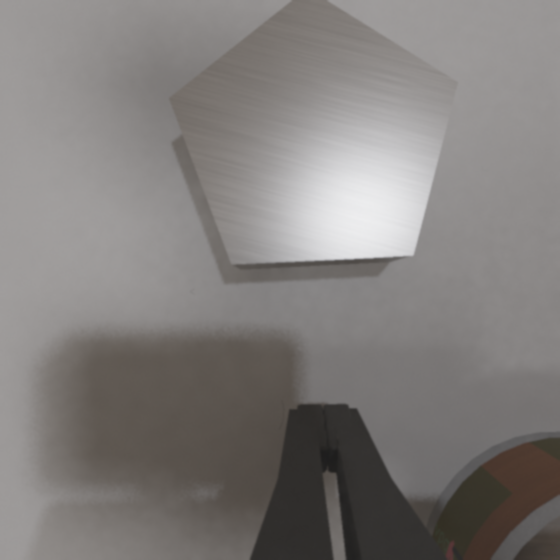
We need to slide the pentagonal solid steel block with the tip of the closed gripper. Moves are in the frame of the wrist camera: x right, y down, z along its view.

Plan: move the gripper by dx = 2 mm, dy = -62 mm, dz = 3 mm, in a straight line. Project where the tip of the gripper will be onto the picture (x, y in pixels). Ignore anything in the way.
[329, 191]

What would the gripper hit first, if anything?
The pentagonal solid steel block

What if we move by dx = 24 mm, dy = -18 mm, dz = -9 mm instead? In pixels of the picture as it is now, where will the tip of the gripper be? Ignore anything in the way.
[422, 356]

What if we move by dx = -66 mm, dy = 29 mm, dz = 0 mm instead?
[81, 521]

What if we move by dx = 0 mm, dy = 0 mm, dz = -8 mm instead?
[325, 426]

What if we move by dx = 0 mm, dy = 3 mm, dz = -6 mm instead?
[324, 433]
